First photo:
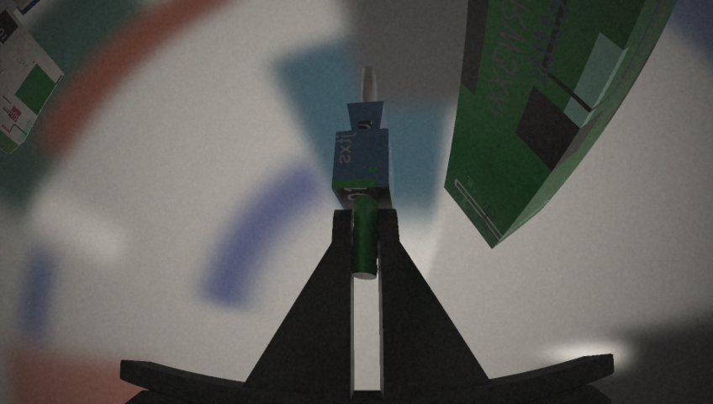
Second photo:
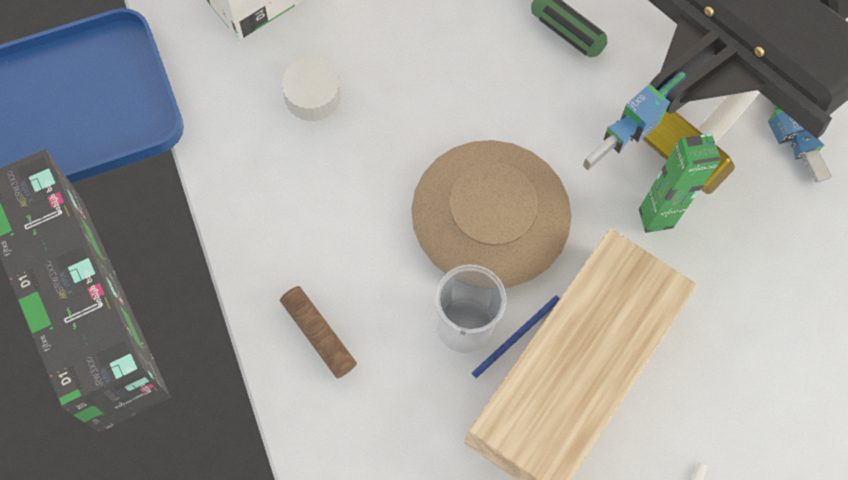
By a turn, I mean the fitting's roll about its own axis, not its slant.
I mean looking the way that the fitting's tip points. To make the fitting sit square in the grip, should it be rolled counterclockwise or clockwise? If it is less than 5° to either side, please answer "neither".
Clockwise
